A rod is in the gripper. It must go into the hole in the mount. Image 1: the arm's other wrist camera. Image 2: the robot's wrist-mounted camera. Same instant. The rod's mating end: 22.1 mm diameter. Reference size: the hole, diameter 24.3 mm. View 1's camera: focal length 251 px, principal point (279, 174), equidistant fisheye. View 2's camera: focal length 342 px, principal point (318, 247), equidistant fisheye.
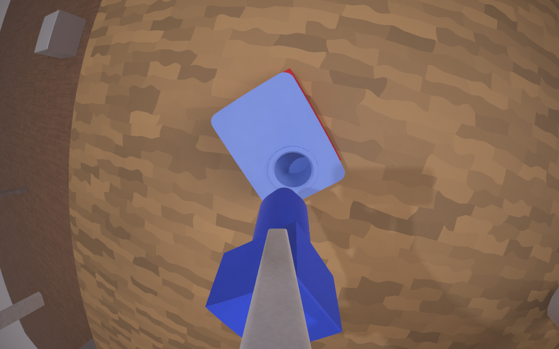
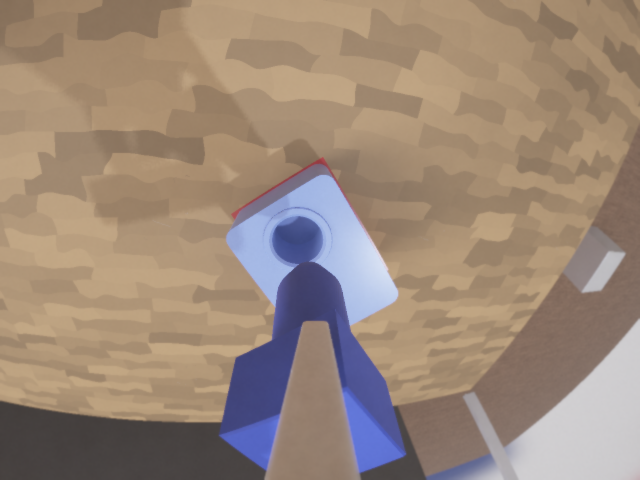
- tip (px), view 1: (284, 199)
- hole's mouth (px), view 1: (292, 171)
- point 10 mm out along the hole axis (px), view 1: (292, 177)
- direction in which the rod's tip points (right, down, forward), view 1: [0.04, -0.37, 0.93]
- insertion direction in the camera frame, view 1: [0.06, -0.38, 0.92]
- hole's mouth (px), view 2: (297, 241)
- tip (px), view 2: (309, 277)
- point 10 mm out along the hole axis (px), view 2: (297, 249)
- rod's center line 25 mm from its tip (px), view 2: (310, 315)
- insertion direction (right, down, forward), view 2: [-0.06, -0.38, 0.92]
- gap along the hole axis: 37.8 mm
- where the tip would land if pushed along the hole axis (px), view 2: (305, 240)
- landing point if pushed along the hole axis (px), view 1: (286, 171)
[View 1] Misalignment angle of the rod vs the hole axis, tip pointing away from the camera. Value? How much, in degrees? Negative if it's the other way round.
1
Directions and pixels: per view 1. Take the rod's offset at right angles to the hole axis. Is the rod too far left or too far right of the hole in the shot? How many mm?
Left, 3.8 mm
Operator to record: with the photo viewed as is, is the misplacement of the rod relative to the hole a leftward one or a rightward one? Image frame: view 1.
Leftward
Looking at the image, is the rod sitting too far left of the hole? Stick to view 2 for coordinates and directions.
No
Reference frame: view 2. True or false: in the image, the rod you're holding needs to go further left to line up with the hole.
True
